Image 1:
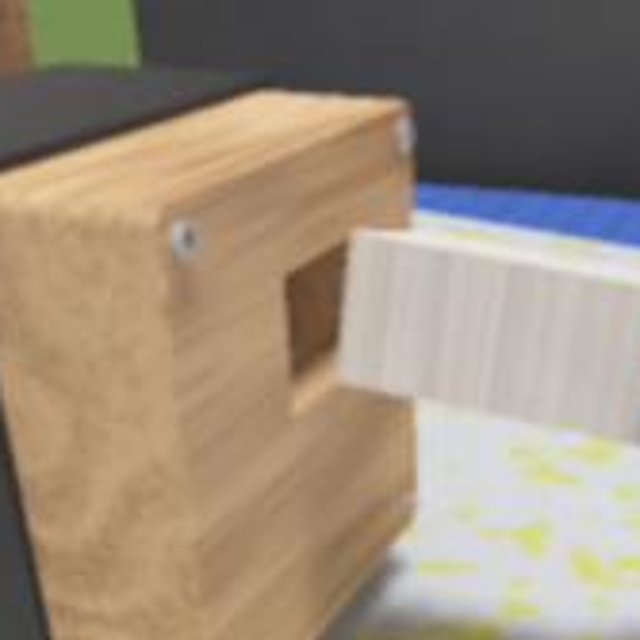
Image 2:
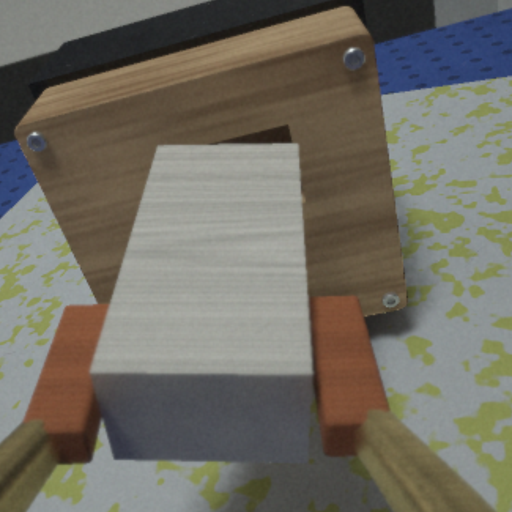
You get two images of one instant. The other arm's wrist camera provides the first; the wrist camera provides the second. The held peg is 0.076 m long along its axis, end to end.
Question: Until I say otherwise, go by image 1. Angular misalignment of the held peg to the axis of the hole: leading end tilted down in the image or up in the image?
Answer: up

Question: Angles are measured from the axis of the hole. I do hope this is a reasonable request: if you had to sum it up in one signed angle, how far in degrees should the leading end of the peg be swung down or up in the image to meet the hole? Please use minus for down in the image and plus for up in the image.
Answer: -5°

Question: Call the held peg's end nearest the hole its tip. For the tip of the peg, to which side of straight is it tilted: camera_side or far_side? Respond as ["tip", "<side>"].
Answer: ["tip", "far_side"]

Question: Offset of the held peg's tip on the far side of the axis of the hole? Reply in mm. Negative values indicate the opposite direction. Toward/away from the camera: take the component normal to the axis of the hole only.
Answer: -2

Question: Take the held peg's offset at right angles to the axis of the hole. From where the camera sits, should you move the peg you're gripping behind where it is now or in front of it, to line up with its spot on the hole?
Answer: Behind

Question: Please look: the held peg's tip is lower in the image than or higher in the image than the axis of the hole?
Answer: higher

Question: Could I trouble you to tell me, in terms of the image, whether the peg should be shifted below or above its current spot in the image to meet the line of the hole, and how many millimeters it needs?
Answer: Below, 4 mm

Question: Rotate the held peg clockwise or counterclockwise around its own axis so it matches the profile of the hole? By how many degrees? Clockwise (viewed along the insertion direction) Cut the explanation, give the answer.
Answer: counterclockwise, 13 degrees

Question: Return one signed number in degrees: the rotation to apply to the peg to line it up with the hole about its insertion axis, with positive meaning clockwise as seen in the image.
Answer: -13
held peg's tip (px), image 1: [387, 303]
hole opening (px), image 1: [330, 318]
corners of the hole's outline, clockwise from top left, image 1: [282, 276], [365, 226], [371, 354], [293, 417]
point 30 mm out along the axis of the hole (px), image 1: [491, 336]
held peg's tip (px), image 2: [229, 185]
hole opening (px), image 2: [235, 179]
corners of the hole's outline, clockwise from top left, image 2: [161, 156], [288, 124], [305, 202], [187, 229]
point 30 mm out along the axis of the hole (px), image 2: [234, 234]
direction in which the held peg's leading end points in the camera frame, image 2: [0.05, -0.64, 0.77]
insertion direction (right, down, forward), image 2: [0.01, -0.58, 0.81]
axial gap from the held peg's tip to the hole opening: 11 mm
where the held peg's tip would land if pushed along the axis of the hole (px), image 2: [230, 167]
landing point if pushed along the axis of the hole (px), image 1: [328, 296]

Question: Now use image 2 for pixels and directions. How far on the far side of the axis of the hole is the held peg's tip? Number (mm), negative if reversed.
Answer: -4

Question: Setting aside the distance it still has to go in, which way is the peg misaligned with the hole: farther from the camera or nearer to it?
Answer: Nearer

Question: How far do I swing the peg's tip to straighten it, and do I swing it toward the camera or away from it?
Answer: 5°, away from the camera

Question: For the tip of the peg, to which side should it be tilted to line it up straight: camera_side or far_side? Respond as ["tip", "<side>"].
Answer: ["tip", "far_side"]
